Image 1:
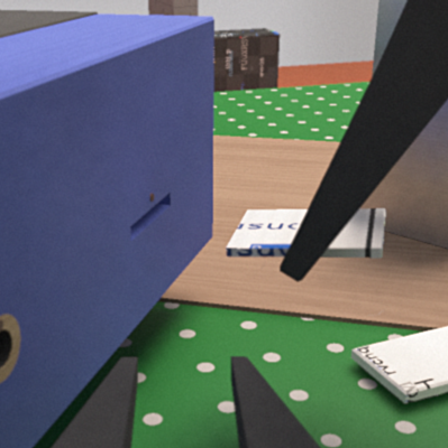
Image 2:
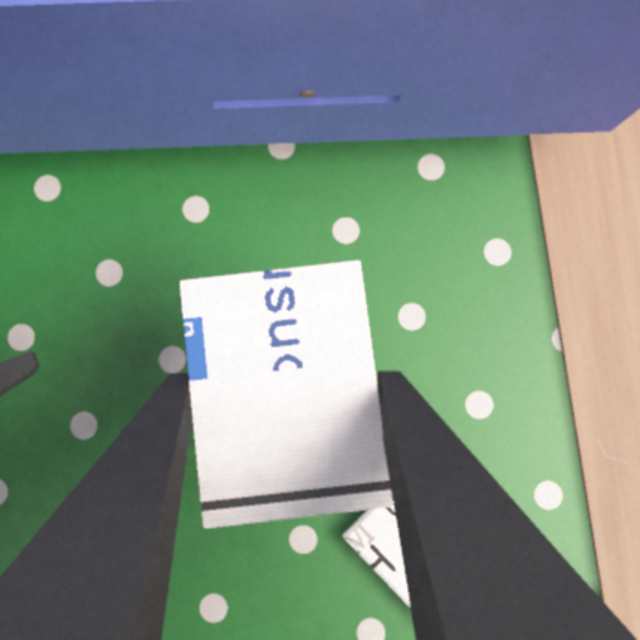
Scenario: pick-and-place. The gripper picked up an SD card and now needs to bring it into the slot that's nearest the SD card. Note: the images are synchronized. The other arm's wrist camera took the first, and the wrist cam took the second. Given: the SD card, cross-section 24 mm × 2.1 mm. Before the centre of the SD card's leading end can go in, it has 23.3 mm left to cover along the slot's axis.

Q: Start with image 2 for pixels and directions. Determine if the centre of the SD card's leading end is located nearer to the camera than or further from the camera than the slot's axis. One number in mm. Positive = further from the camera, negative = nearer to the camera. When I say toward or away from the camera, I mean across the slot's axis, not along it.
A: -1
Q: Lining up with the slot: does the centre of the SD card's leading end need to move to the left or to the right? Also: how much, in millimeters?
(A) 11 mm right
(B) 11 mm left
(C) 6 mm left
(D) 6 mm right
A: D
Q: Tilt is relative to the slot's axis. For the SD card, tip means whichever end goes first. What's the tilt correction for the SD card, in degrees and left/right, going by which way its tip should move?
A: 5° right
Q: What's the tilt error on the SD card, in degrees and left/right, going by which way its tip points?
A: 5° left
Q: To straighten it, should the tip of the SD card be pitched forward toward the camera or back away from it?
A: The tip should be pitched forward toward the camera.
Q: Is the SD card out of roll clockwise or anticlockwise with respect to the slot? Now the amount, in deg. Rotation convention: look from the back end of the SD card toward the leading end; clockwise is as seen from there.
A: 0 degrees
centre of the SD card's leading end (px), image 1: (237, 232)
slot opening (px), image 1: (151, 215)
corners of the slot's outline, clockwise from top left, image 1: (130, 226), (170, 191), (170, 205), (131, 241)
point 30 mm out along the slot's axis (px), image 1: (272, 229)
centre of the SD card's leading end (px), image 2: (270, 271)
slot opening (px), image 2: (306, 101)
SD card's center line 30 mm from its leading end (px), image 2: (296, 501)
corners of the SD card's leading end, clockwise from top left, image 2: (180, 280), (359, 259), (358, 263), (181, 283)
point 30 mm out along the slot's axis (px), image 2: (314, 320)
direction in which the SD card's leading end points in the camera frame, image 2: [-0.11, -0.97, 0.23]
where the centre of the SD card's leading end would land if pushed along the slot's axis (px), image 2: (264, 102)
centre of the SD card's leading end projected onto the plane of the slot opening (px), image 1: (142, 220)
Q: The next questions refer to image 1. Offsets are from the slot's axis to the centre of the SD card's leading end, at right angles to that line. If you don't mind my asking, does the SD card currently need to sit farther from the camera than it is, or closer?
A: farther
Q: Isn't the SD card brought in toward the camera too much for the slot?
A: Yes
